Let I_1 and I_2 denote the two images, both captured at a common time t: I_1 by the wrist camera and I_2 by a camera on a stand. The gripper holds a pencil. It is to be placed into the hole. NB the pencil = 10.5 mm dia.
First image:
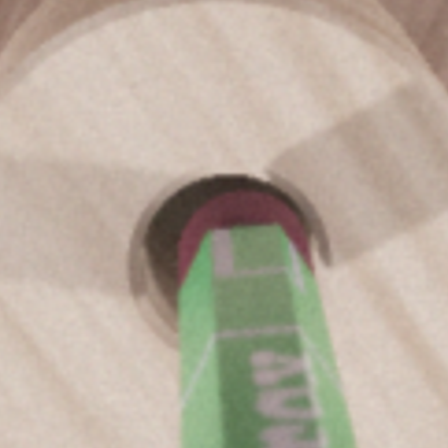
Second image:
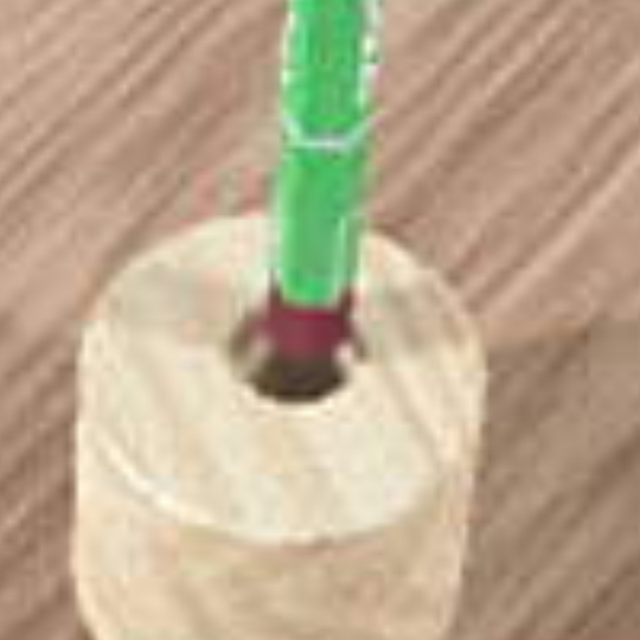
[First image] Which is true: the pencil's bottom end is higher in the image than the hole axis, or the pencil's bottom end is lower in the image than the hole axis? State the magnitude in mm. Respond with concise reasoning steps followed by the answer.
Leading end at (243, 253), hole at (229, 266)
Gap along the axis ≈ 2.4 mm
Pushed straight in, it lands at (242, 247)
Its miss has a component of 19.1 px up in the image
Scale that way ≈ 12.21 px/mm
Offset = 19.1 / 12.21 = 1.6 mm
Answer: higher, 1.6 mm

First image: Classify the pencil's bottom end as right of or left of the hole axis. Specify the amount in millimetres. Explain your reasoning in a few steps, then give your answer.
Leading end at (243, 253), hole at (229, 266)
Gap along the axis ≈ 2.4 mm
Pushed straight in, it lands at (242, 247)
Its miss has a component of 13.1 px right
Scale that way ≈ 12.24 px/mm
Offset = 13.1 / 12.24 = 1.1 mm
Answer: right, 1.1 mm
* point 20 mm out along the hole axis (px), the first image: (236, 330)
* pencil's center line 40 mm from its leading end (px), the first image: (261, 396)
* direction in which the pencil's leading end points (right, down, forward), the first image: [0.00, -0.43, 0.90]
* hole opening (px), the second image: (295, 350)
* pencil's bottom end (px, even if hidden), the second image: (307, 330)
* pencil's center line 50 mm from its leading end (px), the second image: (330, 63)
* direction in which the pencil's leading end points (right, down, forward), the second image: [-0.06, 0.68, 0.73]
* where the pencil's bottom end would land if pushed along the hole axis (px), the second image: (306, 342)
